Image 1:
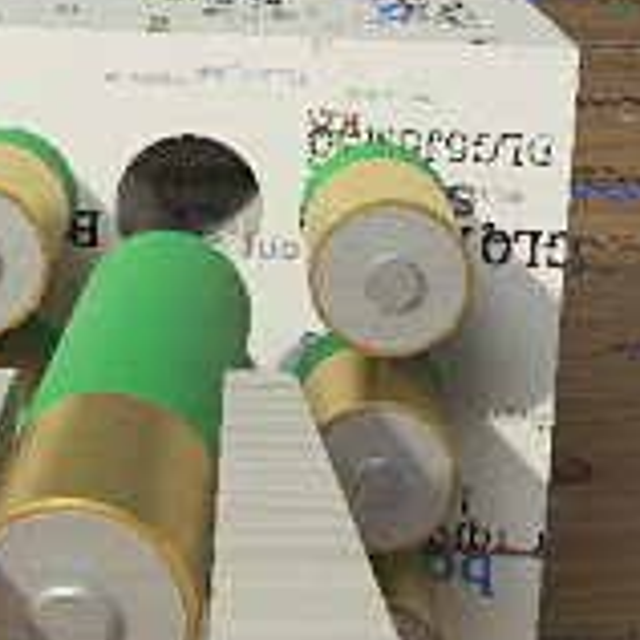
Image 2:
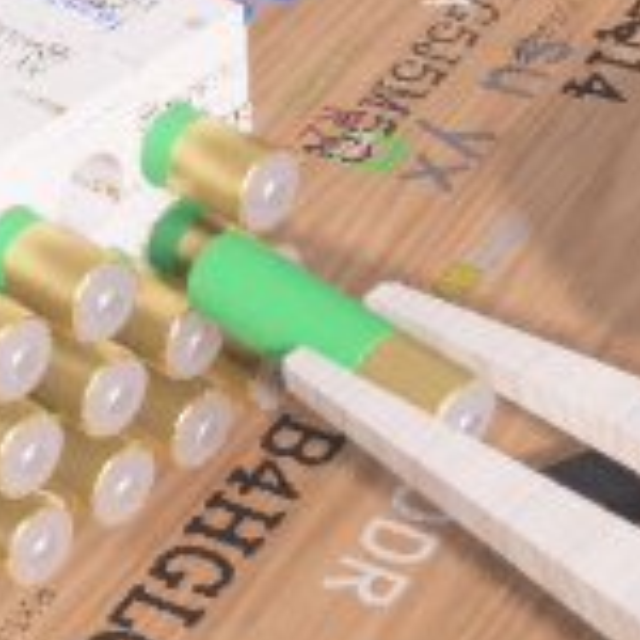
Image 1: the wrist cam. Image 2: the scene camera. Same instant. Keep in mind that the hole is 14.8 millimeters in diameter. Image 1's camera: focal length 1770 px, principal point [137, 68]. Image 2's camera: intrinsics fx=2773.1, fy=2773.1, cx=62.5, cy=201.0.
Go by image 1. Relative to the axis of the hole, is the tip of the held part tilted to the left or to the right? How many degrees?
right, 3 degrees
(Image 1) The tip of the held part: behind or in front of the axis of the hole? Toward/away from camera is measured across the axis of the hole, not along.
behind
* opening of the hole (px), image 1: [188, 207]
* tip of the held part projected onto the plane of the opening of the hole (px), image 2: [89, 206]
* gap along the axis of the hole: 28.1 mm
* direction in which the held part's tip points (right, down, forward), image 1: [0.12, -0.21, 0.97]
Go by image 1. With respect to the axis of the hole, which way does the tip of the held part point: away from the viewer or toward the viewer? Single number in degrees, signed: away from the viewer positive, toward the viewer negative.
-3
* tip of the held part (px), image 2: [218, 271]
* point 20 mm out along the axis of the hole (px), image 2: [182, 241]
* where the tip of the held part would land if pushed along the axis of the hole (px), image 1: [181, 223]
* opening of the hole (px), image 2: [91, 195]
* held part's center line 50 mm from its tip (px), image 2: [464, 423]
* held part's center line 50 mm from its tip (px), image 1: [72, 618]
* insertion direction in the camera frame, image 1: [0.07, -0.18, 0.98]
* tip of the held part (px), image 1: [167, 310]
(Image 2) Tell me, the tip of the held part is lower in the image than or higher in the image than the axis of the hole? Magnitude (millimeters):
lower, 1.6 mm
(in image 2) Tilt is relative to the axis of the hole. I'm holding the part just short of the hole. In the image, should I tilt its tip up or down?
Down
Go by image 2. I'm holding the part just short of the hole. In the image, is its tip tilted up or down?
Up
